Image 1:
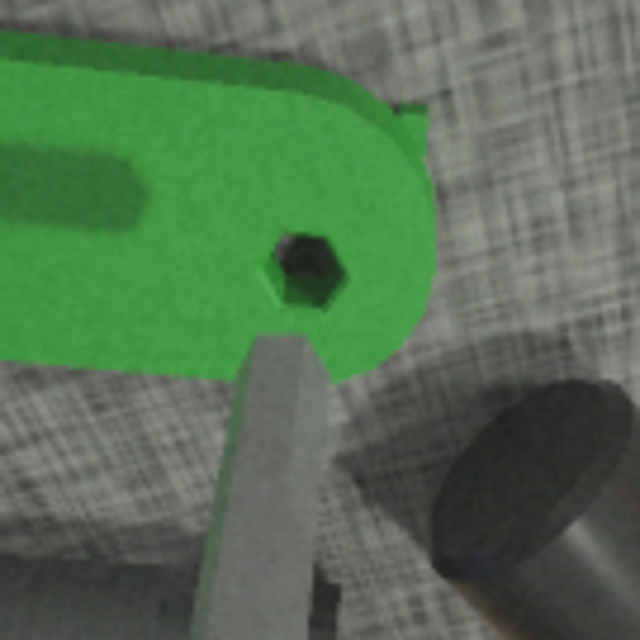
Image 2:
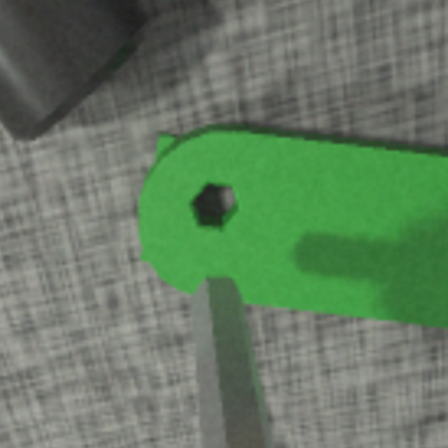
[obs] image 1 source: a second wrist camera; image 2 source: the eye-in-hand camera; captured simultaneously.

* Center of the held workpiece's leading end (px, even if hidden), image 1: (284, 371)
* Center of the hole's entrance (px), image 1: (302, 274)
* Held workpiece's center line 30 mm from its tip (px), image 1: (255, 583)
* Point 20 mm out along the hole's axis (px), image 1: (290, 371)
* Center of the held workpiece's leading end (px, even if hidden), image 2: (216, 297)
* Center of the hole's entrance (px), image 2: (216, 206)
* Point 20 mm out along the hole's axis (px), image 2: (221, 238)
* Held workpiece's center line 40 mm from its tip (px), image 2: (233, 411)
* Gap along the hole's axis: 31.0 mm
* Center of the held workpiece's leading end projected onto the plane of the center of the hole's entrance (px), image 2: (209, 239)
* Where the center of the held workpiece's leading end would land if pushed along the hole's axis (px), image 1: (304, 214)

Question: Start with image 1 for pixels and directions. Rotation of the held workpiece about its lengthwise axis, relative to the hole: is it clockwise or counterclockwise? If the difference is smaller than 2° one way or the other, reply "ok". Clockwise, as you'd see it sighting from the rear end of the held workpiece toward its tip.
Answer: Counterclockwise

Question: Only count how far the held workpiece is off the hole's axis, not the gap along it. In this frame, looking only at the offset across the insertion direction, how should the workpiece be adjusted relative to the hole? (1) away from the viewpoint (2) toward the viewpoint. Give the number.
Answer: 1

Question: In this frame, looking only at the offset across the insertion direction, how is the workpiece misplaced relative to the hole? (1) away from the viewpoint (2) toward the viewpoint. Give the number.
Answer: 2
